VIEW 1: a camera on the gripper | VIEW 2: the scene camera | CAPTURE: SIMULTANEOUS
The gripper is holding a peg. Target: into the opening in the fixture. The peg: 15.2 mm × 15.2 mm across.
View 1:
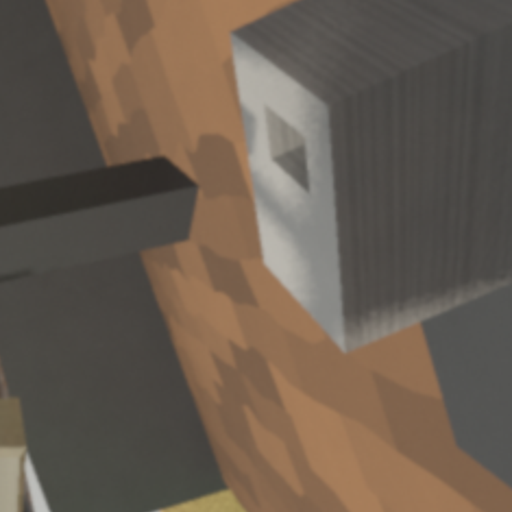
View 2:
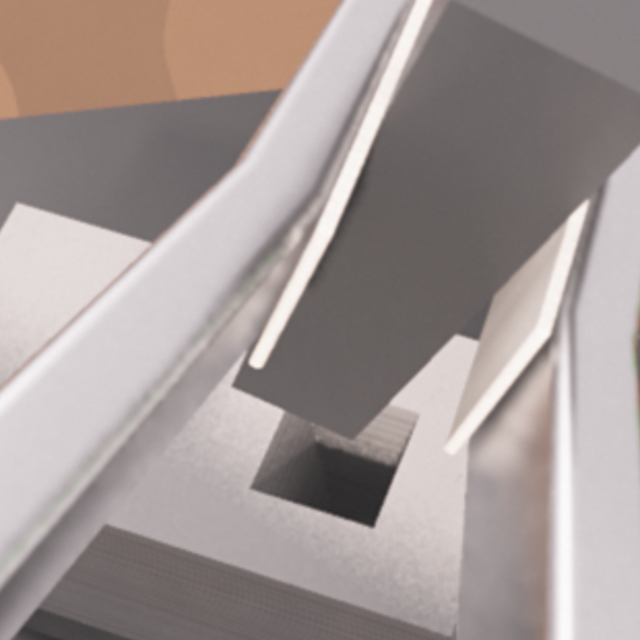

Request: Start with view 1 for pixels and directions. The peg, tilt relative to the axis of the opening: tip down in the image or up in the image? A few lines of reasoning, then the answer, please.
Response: Tip at (176, 197)
30 mm back along its center line: (61, 221)
If it were straight, that would be at (60, 249)
The difference has a component of 24.5 px up in the image
At about 4.21 px/mm, that's 24.5 / 4.21 = 5.8 mm
Its back end leans asin(5.8 / 30) = 11° that way, so its tip points down in the image
Answer: down

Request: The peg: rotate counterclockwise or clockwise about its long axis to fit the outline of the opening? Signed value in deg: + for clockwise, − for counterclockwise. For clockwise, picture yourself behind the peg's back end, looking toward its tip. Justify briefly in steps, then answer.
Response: Across its tip, its midline runs from (171, 223) to (181, 169)
Matched to the opening, that would run from (171, 223) to (181, 169)
So it's rolled about 0°
Answer: 0

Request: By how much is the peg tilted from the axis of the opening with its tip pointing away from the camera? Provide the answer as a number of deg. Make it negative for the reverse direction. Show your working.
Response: If it were straight, the peg would be seen about 77° from end-on
It's seen about 60° from end-on
Its back end leans 77 - 60 = 17° toward the camera, so its tip points away from the camera
Answer: +17

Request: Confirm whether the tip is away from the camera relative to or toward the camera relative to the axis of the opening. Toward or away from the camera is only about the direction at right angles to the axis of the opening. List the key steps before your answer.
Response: View 1: tip at (176, 197), opening at (286, 148)
View 2: tip at (317, 356), opening at (336, 450)
Let g be the gap along the axis, d the offset away from view 1's camera, and s the offset downward in view 1
s ≈ -0.1 mm
In view 1 it looks 26.1 mm out along the axis: 0.94 g + 0.35 d = 26.1
In view 2 it looks 11.2 mm out along the axis: 0.42 g + 0.9 d - 0.13 s = 11.2
Solving: g = 28.0 mm, d = -0.6 mm
Answer: toward
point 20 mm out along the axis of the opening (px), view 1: (207, 184)
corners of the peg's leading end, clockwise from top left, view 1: (164, 155), (199, 185), (188, 240), (155, 208)
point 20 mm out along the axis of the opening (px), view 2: (320, 382)
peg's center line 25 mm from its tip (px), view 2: (363, 291)
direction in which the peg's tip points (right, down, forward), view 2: [-0.31, 0.27, 0.91]
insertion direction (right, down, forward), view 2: [-0.02, 0.48, 0.88]
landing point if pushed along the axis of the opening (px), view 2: (339, 455)
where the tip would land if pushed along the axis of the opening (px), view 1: (287, 147)

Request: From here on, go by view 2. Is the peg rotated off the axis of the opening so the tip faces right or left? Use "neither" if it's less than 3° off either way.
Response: left
